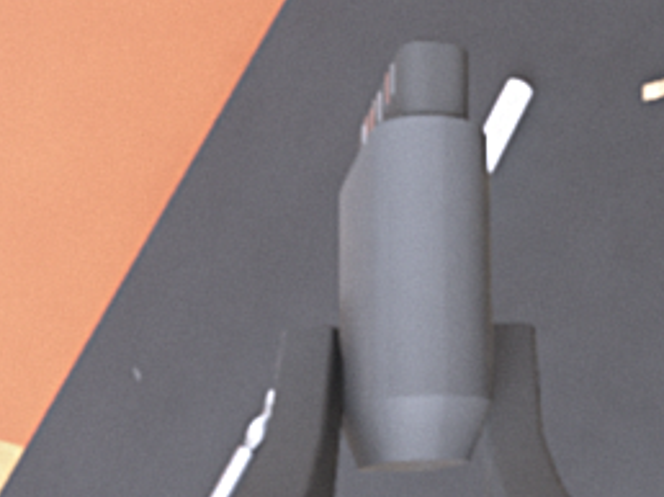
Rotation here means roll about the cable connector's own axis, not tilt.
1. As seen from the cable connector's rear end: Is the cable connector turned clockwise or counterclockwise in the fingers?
Clockwise
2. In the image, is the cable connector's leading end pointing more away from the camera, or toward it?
Away
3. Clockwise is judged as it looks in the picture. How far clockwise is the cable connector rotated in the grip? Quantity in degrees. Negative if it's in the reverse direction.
15
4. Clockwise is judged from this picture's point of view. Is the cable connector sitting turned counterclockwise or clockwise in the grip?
Clockwise
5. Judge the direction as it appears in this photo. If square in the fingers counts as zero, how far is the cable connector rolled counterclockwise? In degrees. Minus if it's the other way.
-15
